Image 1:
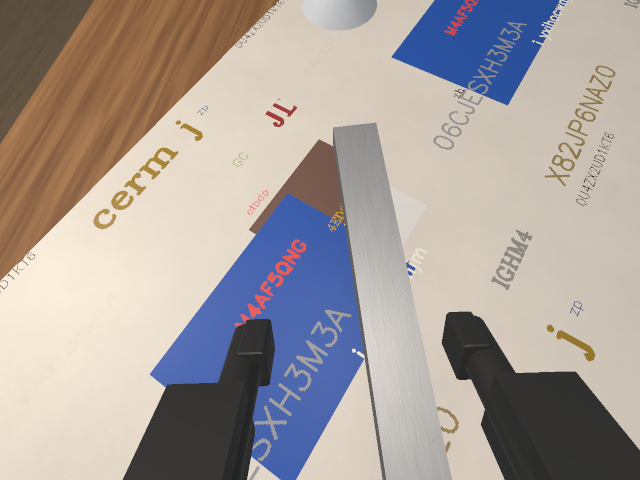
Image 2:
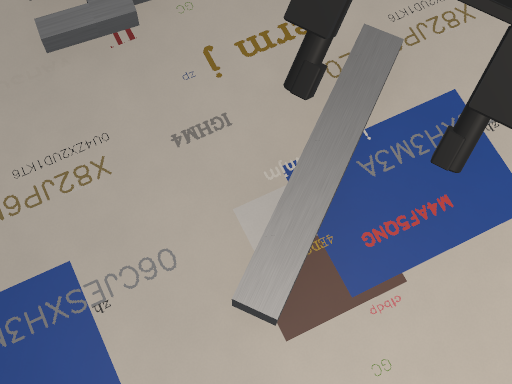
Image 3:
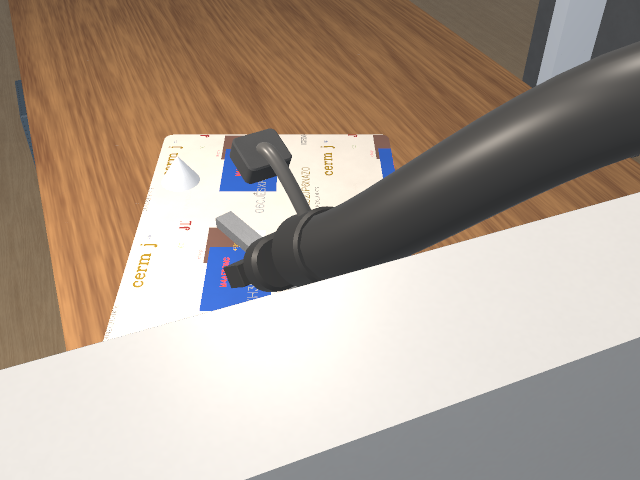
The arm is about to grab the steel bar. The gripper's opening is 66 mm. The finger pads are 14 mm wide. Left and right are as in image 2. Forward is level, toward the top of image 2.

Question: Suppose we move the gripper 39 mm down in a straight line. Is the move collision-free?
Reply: No.
